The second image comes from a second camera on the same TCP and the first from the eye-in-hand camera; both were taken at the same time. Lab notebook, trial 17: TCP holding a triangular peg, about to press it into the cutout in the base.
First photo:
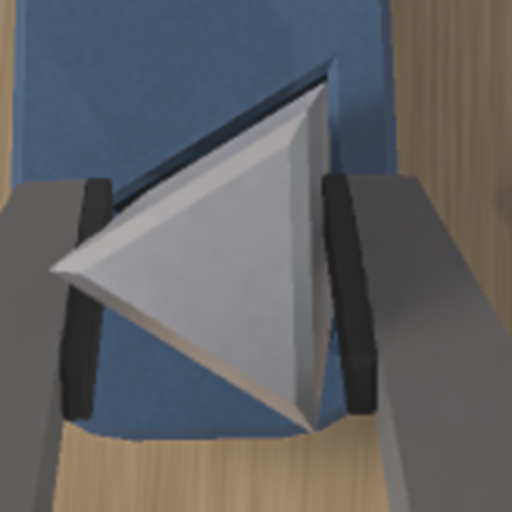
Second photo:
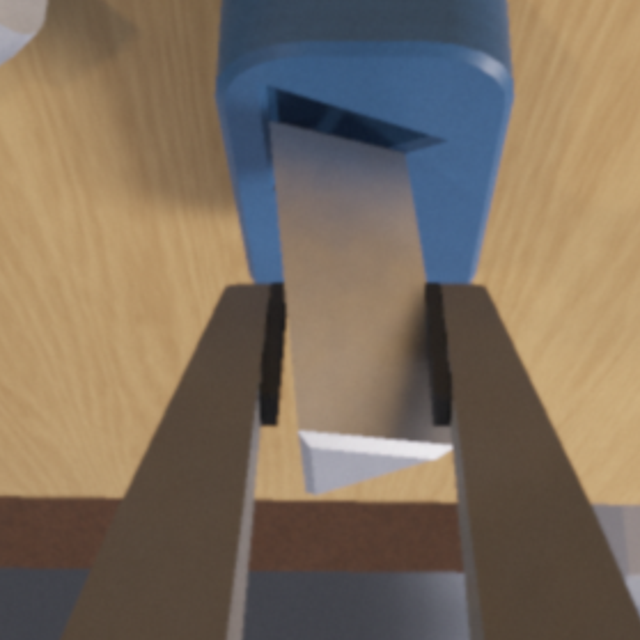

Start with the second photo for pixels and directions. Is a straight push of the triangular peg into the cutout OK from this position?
Not yet. Swing the triangular peg's tail end 6° left and 5° farther from the camera, pivoting on its tip. Move the triangular peg 1 mm right and 2 mm closer to the camera. Then guide it straight in.
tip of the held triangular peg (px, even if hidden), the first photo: (270, 189)
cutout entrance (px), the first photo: (257, 205)
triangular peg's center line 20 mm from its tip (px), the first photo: (252, 219)
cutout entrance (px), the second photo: (325, 141)
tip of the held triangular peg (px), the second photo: (317, 154)
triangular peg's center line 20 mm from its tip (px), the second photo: (332, 286)
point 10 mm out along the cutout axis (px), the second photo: (325, 207)
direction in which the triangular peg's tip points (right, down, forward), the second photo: [-0.11, -0.84, 0.53]
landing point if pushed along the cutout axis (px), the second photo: (317, 146)
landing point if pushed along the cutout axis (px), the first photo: (269, 188)
